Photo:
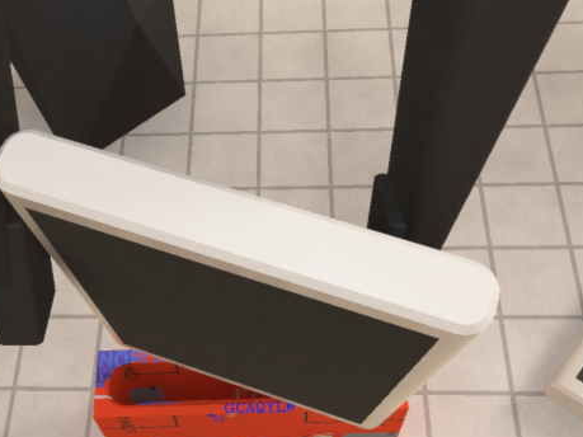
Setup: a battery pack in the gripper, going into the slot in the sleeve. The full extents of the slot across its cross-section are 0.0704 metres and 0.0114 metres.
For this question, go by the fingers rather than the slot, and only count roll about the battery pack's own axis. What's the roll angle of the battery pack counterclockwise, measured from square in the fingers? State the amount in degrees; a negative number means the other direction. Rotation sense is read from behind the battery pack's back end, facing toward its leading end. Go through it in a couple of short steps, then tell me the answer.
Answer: Across its leading end, its midline runs from (120, 325) to (379, 412)
Square in the fingers, that would run from (110, 369) to (384, 365)
So it's rolled about 20° clockwise
=> -20
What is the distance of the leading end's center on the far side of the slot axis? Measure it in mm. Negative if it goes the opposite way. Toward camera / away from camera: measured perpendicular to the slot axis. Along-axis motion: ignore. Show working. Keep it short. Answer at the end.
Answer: Leading end at (246, 367), slot at (247, 378)
Gap along the axis ≈ 6.4 mm
Pushed straight in, it lands at (247, 377)
Its miss has a component of 0.7 px farther from the camera
Scale that way ≈ 3.72 px/mm
Offset = 0.7 / 3.72 = 0.2 mm
=> 0.2
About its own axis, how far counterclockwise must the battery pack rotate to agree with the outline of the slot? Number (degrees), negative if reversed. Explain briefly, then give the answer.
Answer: Across its leading end, its midline runs from (120, 325) to (379, 412)
Matched to the slot, that would run from (110, 371) to (384, 363)
So it's rolled about 21° clockwise
=> 21
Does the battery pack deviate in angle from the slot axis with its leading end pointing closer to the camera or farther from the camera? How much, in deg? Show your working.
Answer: If it were straight, the battery pack would be seen about 23° from end-on
It's seen about 11° from end-on
Its back end leans 23 - 11 = 12° closer to the camera, so its leading end points farther from the camera
=> Farther, 12 degrees
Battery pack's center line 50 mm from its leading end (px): (241, 313)
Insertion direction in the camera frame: [0.09, 0.49, 0.87]
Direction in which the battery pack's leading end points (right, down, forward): [0.07, 0.30, 0.95]
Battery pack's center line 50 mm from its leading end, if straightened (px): (235, 263)
